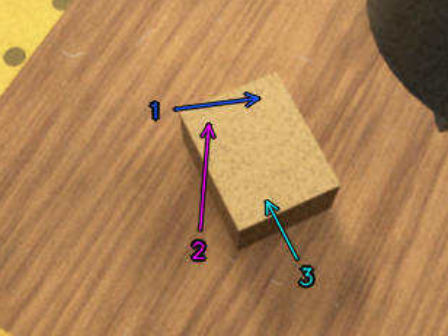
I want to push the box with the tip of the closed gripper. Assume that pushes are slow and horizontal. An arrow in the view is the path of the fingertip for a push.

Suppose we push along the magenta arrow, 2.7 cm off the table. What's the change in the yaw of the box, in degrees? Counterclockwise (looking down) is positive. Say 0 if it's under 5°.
-19
